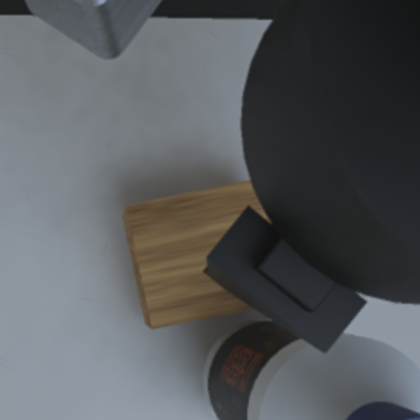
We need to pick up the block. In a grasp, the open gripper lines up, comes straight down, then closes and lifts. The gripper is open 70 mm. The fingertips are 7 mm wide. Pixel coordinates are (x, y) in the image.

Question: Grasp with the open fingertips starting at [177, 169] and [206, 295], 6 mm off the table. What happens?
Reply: A finger hits the block on the way in.
